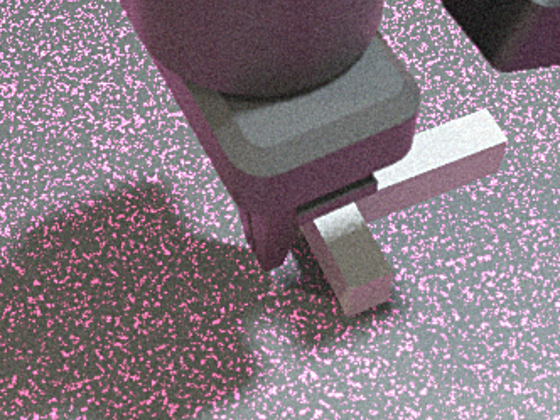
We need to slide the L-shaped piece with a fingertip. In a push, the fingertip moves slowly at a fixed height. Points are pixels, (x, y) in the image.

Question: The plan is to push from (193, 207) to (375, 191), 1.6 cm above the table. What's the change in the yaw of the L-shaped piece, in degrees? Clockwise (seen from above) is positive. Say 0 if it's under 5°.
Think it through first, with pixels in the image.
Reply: In the image, it goes mostly right.
The center of mass is at (385, 198). Projected to the push's height, it's at (387, 189).
The push's line passes through the center of mass.
Pushing right, through the center of mass, slides it with almost no turn.
Answer: 0
